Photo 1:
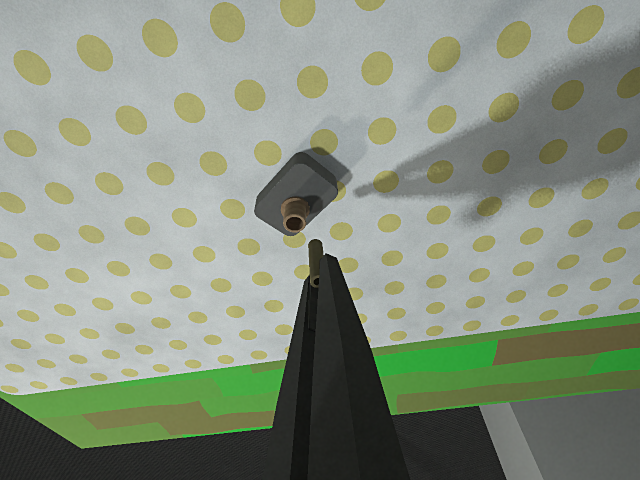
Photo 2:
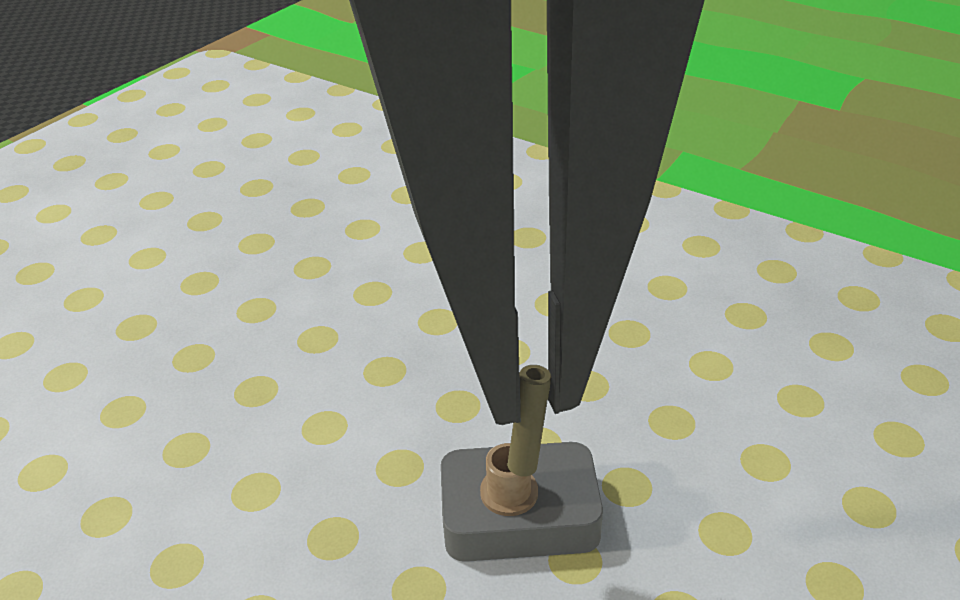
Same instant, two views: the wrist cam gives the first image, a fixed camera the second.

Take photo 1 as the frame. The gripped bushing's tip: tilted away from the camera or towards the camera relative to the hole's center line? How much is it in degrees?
away, 7 deg
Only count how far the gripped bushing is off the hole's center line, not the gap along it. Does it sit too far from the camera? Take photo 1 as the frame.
Yes.
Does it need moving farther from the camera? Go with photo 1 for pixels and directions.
No.
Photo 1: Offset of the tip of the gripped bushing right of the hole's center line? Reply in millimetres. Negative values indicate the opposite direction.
11
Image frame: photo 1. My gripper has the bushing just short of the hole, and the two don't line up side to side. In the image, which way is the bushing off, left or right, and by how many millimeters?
Right, 11 mm
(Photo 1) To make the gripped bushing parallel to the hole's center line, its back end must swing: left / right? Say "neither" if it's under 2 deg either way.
neither
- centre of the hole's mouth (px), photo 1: [294, 223]
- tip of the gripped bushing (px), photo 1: [315, 245]
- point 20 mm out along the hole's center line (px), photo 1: [293, 247]
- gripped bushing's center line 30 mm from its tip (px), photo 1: [318, 280]
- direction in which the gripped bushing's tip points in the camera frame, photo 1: [-0.06, -0.53, 0.84]
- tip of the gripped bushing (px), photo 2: [522, 465]
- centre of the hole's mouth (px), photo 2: [508, 459]
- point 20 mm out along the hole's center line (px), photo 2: [507, 409]
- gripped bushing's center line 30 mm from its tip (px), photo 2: [535, 377]
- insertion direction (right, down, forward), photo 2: [0.03, 0.77, 0.63]
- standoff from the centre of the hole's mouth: 11 mm
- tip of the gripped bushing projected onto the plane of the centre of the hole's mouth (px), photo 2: [522, 493]
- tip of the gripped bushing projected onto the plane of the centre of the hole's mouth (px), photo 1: [314, 232]
